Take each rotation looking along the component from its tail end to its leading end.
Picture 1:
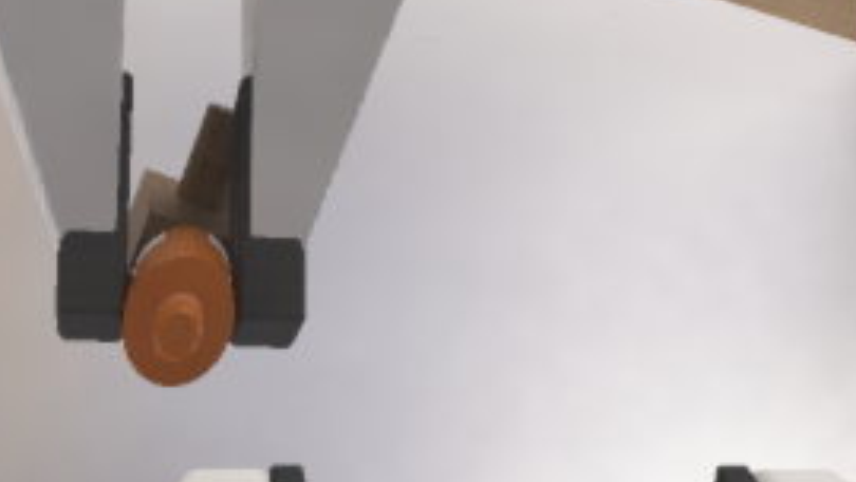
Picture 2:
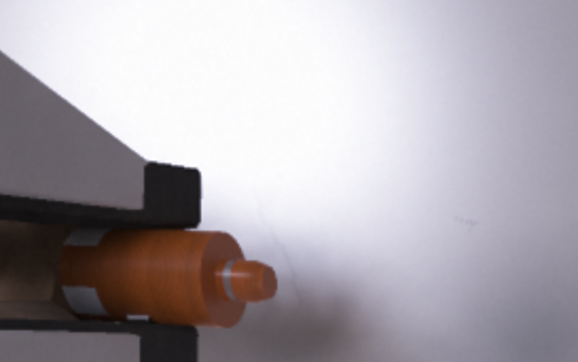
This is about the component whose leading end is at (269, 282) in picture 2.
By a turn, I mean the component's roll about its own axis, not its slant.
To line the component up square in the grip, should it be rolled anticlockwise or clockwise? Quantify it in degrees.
18° clockwise
